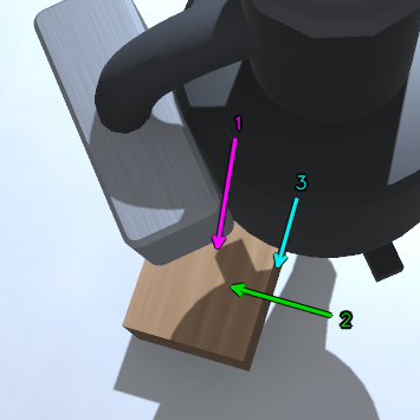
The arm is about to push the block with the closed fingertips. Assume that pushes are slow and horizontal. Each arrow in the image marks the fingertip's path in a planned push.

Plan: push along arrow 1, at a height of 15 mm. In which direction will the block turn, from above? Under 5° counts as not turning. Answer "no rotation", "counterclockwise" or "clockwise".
no rotation
